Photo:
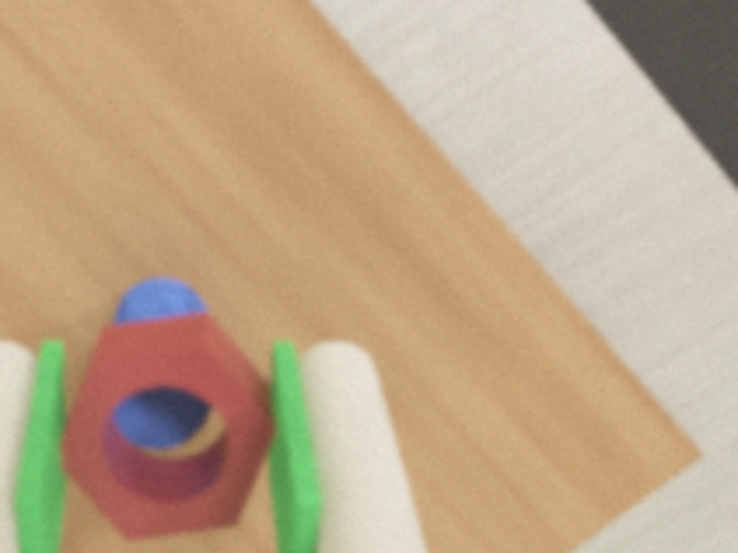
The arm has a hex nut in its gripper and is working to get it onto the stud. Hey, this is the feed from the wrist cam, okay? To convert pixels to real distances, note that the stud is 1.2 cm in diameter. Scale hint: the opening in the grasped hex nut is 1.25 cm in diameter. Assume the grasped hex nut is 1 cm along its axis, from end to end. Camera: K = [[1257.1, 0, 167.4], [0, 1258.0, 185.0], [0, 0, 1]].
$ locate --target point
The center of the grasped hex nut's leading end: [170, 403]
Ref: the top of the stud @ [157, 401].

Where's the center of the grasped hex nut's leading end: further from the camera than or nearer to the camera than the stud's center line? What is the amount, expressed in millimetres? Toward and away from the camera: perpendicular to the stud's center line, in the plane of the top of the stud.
nearer, 0.2 mm
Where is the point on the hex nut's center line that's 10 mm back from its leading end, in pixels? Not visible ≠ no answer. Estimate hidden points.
[165, 444]
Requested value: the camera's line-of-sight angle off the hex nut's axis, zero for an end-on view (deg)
23°
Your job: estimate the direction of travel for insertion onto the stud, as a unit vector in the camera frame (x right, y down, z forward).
[0.01, -0.27, 0.96]
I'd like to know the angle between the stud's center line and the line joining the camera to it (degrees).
25°
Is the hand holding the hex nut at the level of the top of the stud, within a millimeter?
yes
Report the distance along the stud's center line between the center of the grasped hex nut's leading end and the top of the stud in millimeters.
0.7 mm
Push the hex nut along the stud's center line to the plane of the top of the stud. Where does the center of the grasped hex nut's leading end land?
[170, 400]
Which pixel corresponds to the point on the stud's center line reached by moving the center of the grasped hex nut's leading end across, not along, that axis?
[157, 404]
